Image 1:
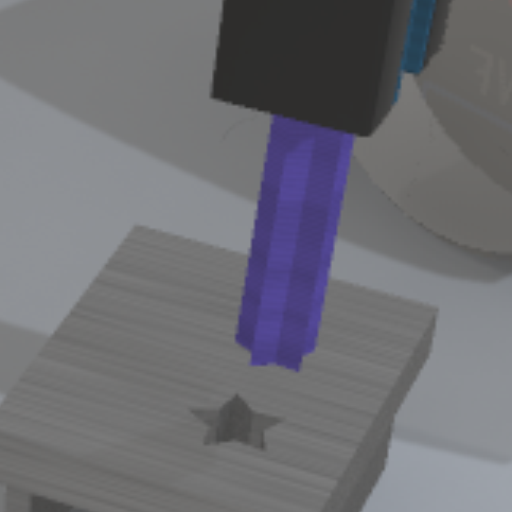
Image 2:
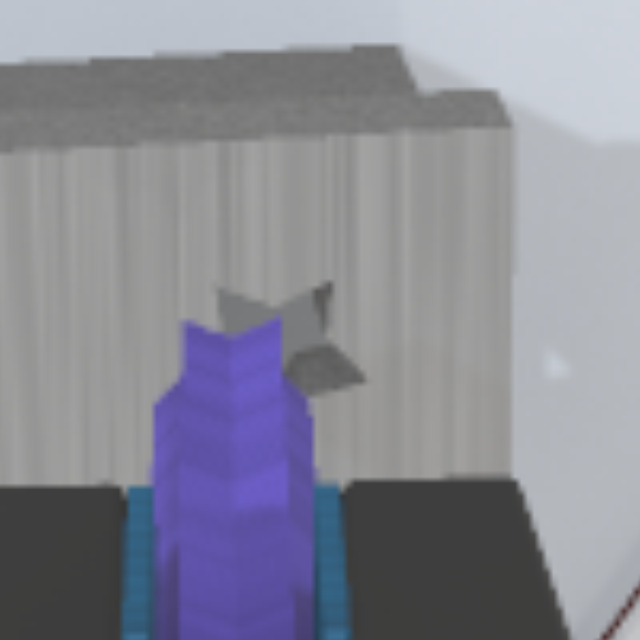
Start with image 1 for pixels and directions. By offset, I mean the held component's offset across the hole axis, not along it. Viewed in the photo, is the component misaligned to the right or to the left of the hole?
Right
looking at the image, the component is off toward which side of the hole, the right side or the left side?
the right side
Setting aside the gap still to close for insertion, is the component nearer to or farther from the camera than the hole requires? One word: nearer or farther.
farther
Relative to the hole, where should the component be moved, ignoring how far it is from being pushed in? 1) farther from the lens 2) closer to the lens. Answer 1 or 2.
2
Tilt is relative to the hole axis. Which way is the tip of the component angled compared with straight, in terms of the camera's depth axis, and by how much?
Toward the camera, 6°
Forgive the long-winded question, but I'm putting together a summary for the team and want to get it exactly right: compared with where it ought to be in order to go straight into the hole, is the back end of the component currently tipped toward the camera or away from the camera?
Away
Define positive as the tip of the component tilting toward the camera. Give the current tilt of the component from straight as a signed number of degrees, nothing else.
6
